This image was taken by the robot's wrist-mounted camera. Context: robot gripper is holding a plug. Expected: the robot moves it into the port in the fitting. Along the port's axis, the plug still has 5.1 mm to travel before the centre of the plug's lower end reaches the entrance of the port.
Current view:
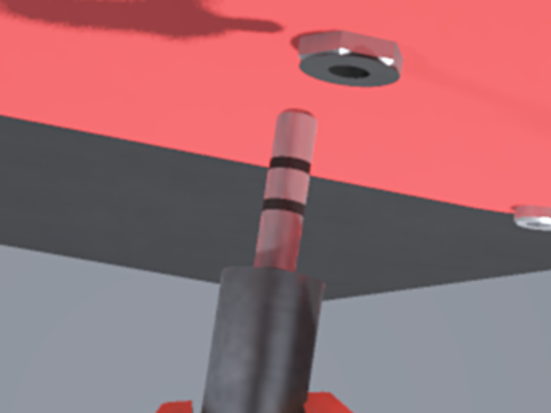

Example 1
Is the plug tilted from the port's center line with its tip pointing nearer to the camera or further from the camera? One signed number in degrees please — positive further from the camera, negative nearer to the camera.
3
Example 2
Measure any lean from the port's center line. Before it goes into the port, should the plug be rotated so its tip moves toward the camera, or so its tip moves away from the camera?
It should be rotated so its tip moves toward the camera.
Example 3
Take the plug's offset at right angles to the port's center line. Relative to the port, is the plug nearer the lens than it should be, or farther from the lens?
Nearer
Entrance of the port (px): [349, 71]
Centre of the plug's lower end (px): [297, 112]
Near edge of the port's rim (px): [350, 65]
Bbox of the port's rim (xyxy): [327, 64, 370, 78]
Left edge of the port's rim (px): [327, 68]
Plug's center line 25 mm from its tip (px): [253, 407]
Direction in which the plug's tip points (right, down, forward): [0.15, -0.99, 0.02]
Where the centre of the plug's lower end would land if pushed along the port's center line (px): [307, 51]
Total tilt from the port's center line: 3°
